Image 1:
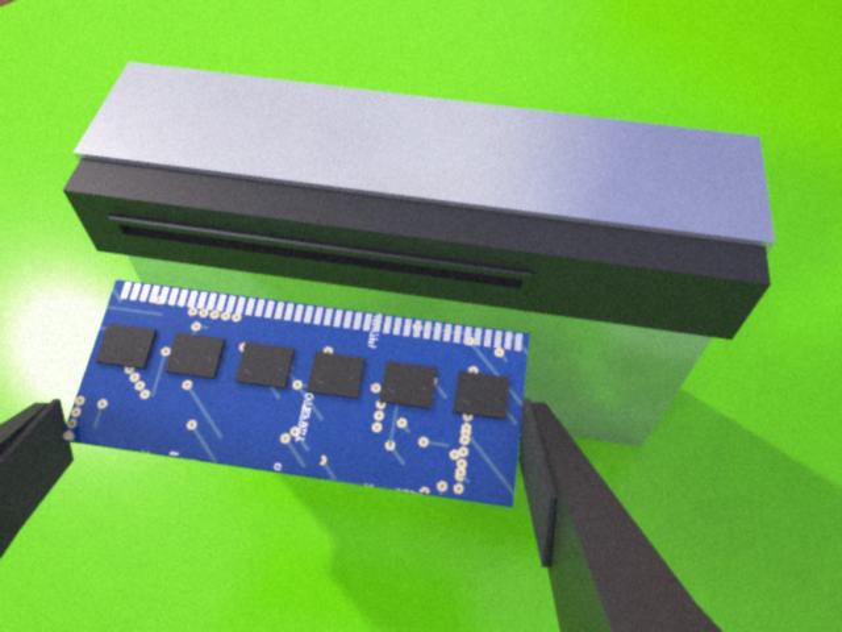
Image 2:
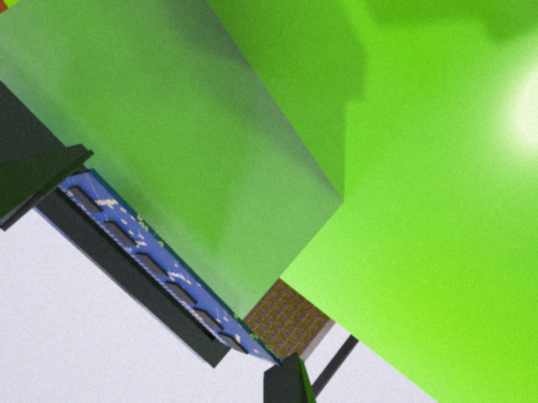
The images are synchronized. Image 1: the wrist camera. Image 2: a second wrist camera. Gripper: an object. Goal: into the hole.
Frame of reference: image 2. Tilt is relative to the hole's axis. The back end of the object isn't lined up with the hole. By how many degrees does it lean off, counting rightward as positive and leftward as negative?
+8°

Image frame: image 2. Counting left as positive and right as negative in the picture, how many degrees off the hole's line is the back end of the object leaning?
-8°

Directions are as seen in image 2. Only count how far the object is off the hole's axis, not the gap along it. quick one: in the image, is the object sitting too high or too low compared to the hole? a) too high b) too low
a

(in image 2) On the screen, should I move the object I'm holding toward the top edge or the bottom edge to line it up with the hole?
bottom

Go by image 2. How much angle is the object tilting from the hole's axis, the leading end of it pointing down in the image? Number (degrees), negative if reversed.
8

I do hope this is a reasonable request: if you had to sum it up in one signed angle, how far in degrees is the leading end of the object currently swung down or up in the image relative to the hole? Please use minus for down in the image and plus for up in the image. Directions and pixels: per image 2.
-8°
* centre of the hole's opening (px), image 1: (316, 256)
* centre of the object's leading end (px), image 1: (319, 306)
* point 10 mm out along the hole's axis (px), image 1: (305, 294)
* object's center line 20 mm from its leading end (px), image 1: (298, 401)
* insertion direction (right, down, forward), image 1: [0.16, -0.82, 0.55]
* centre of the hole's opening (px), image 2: (143, 269)
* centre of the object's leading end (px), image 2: (149, 270)
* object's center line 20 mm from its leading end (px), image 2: (177, 276)
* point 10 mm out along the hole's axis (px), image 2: (152, 276)
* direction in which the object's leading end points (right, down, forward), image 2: [-0.63, 0.03, 0.78]
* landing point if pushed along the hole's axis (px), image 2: (139, 262)
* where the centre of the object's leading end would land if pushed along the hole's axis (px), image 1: (332, 260)
